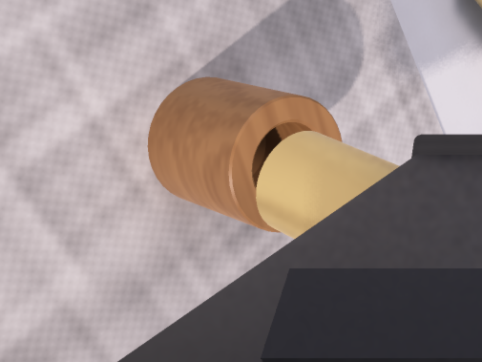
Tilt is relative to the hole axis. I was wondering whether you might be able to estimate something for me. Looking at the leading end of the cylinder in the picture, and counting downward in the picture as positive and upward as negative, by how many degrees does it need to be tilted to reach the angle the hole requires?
+6°

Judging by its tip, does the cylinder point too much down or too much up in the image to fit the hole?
up

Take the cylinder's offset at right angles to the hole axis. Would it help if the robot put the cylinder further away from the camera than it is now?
Yes

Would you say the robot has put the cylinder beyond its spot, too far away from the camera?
No

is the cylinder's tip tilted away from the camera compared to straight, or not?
no

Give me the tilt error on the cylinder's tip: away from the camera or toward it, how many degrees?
Toward the camera, 6°

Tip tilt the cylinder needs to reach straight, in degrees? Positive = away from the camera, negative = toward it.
+6°
